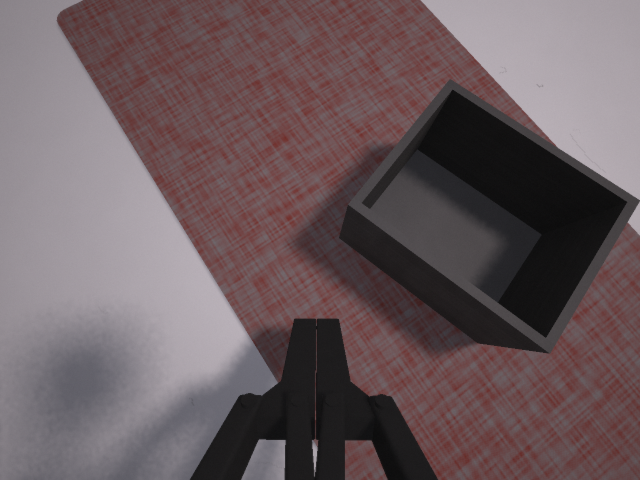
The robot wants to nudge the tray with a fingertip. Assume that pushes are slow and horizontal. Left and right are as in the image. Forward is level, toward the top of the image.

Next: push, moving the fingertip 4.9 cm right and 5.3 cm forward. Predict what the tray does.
It slides, and turns clockwise by about 15° (seen from above).

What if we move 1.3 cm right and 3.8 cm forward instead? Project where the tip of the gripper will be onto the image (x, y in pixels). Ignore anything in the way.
(345, 243)

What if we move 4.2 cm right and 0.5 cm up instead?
(415, 328)
